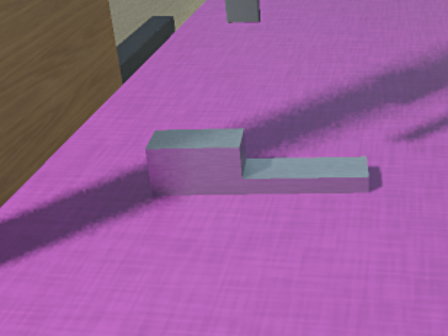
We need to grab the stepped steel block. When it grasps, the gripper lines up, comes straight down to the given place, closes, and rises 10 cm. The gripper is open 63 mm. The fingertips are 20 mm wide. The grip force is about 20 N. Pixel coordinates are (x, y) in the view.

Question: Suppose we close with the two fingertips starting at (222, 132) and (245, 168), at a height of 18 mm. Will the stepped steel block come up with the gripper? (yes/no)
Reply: no
